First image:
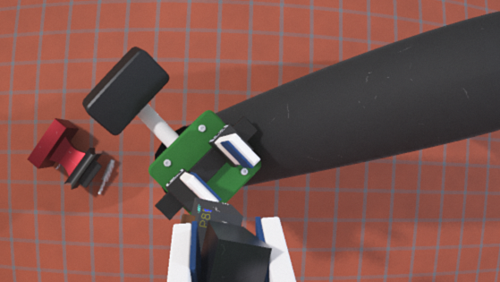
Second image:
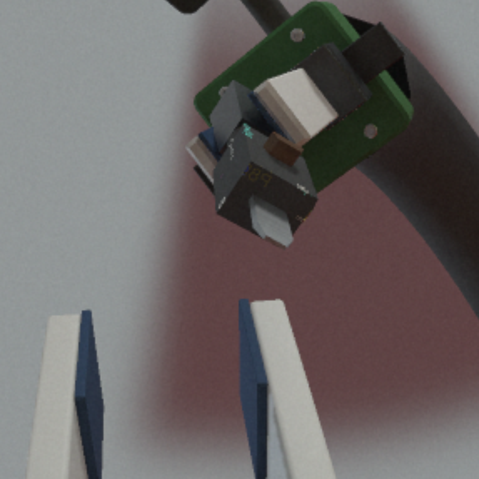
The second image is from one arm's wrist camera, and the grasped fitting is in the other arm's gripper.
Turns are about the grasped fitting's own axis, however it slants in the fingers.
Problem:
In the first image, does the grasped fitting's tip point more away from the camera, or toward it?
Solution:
away
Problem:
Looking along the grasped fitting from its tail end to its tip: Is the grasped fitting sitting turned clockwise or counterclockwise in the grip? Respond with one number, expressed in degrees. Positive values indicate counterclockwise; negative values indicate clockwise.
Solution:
-17
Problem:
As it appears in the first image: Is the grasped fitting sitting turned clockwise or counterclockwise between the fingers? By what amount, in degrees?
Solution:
clockwise, 17°
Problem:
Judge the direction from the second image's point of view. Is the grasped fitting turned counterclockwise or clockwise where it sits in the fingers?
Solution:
counterclockwise
